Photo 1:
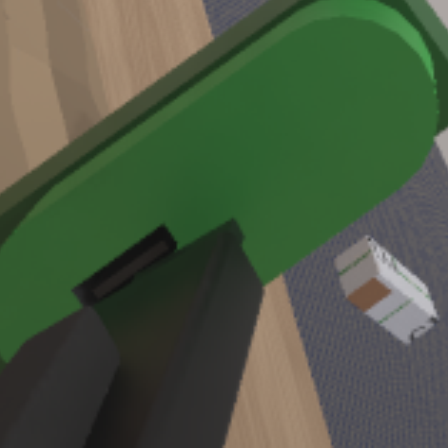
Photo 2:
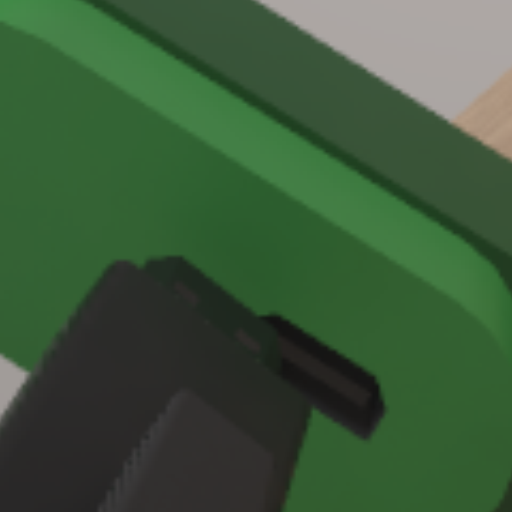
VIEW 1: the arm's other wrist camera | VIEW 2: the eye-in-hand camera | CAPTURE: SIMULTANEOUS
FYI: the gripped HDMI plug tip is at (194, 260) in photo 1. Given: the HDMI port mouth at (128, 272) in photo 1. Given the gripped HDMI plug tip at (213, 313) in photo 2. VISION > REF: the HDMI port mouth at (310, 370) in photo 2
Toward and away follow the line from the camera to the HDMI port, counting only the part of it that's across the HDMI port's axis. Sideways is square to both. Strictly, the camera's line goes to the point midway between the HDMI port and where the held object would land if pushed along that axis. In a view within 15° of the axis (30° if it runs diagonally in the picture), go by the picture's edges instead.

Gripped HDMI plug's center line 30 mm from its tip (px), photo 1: (123, 427)
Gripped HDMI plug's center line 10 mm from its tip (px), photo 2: (181, 380)
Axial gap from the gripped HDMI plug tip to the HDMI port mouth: 5 mm
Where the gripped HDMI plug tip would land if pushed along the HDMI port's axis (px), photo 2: (226, 285)
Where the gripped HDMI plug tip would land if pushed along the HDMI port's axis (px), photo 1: (202, 241)
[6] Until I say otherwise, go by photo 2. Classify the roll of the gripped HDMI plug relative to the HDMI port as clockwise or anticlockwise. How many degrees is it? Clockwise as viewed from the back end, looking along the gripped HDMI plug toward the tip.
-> Clockwise, 6°
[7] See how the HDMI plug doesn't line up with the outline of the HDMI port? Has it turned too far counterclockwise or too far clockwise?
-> clockwise
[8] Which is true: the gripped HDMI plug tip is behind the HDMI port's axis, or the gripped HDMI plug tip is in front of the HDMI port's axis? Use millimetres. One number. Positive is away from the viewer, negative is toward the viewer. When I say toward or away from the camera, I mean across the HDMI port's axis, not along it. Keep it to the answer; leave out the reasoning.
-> -4
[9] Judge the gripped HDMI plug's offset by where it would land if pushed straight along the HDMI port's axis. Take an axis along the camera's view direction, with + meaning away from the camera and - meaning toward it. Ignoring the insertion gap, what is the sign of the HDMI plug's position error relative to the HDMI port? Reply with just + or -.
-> -
